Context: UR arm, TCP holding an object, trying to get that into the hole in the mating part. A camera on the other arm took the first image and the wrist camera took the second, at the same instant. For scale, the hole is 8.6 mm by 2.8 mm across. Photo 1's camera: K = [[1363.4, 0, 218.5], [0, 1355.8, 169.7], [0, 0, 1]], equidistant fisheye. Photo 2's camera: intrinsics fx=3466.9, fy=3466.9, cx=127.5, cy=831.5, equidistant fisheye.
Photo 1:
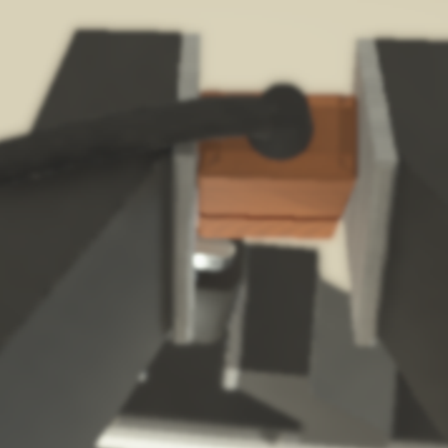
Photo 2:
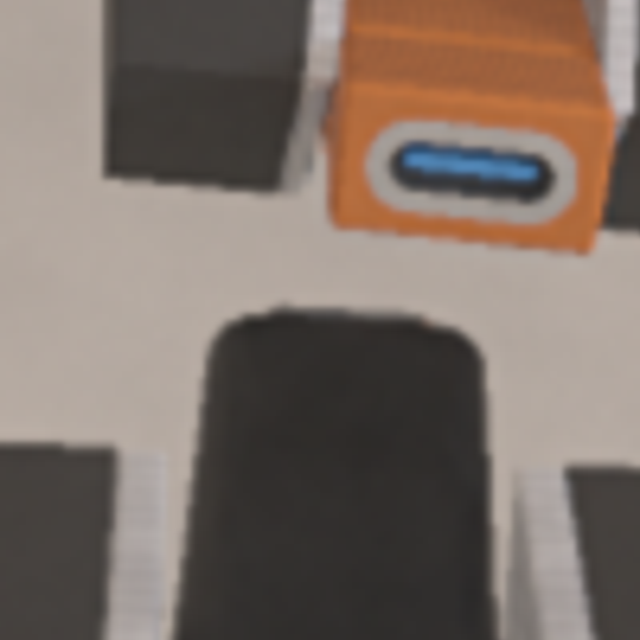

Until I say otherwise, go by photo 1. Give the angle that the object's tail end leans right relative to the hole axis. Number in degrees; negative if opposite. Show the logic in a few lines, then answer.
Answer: Tip at (199, 244)
10 mm back along its center line: (196, 262)
If it were straight, that would be at (199, 263)
The difference has a component of 3.4 px left
At about 8.05 px/mm, that's 3.4 / 8.05 = 0.4 mm
Its tail end leans asin(0.4 / 10) = 2° that way, so its tip points right
Final answer: -2

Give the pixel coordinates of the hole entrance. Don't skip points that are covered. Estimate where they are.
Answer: (266, 201)

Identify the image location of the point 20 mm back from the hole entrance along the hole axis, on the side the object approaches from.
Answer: (258, 246)

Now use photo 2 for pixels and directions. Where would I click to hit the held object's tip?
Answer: (347, 331)

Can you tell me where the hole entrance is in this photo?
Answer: (472, 172)

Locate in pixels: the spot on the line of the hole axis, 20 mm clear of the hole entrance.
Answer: (498, 331)

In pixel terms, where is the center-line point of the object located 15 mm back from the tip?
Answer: (341, 477)

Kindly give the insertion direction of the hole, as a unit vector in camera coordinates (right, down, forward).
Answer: [0.03, -0.54, 0.84]

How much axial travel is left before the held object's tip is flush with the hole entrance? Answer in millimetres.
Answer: 21.1 mm

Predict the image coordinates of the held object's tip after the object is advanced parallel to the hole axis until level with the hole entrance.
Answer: (335, 162)

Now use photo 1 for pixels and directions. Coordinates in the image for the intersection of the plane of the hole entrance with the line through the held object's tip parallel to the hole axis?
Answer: (198, 196)
